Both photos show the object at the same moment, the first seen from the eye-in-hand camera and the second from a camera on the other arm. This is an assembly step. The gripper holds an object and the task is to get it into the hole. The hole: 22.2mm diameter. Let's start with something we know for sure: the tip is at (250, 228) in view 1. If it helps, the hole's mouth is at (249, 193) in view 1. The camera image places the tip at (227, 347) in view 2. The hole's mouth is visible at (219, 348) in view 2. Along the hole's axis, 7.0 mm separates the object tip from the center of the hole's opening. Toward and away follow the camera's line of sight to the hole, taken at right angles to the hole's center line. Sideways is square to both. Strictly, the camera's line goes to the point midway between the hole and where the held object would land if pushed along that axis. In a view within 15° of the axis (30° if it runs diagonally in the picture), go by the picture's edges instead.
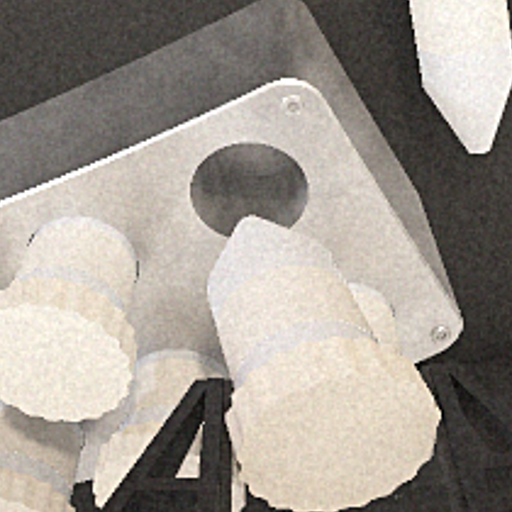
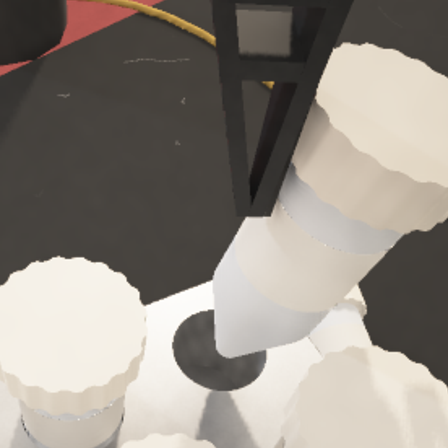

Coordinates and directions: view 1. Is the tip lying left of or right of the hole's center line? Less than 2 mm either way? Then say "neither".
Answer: neither

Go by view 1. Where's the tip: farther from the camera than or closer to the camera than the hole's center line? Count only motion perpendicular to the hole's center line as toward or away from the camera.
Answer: Farther

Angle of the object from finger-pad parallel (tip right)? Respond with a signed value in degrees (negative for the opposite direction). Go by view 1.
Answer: -10.7

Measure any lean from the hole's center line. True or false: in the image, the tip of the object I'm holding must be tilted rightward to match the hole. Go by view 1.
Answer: True

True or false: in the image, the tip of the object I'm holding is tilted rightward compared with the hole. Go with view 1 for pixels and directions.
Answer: False
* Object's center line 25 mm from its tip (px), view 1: (280, 302)
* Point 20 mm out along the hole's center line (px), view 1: (249, 247)
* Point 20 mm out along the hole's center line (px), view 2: (237, 297)
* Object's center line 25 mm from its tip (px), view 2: (279, 278)
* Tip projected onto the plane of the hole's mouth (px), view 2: (221, 363)
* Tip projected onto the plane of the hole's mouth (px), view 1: (251, 210)
